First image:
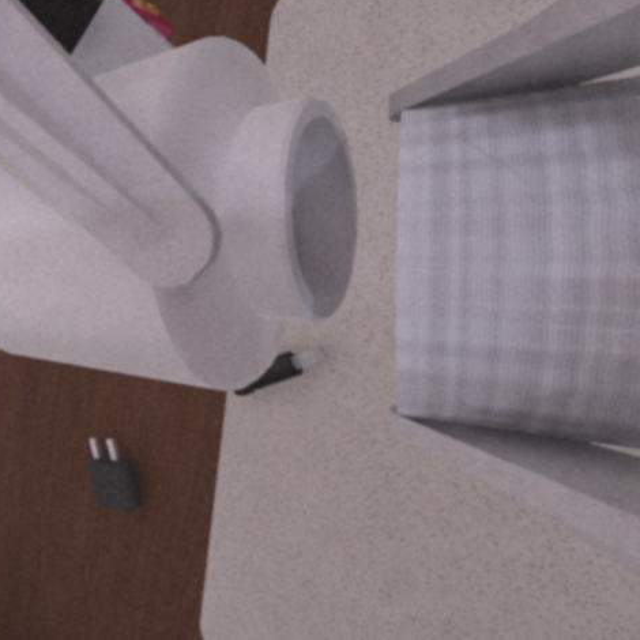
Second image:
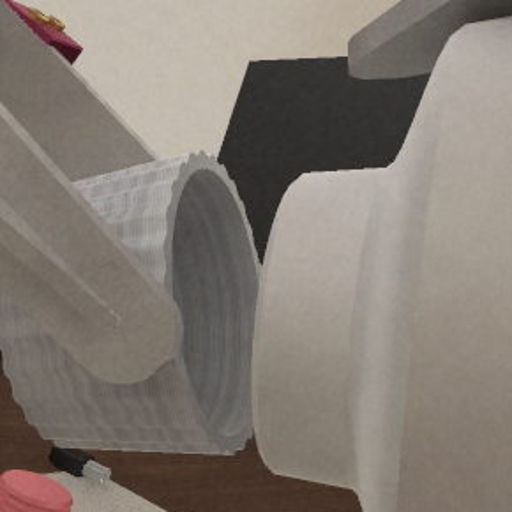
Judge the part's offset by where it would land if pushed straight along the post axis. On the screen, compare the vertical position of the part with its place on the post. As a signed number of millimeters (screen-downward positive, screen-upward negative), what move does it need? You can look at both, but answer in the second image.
+3 mm

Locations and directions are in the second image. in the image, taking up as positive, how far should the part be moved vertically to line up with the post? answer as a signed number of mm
-3 mm

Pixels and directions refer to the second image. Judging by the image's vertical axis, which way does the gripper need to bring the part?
Down

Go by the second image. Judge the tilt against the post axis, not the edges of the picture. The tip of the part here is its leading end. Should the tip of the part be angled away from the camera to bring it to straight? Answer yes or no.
yes

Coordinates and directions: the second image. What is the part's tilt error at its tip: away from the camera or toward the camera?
The tip is off by 2° toward the camera.

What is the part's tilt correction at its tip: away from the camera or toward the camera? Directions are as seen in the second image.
The tip needs 2° away from the camera.

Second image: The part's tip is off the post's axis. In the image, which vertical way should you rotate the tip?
Down

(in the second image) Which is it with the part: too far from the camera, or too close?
Too far from the camera, 10 mm.

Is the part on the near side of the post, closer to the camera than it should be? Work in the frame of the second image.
No
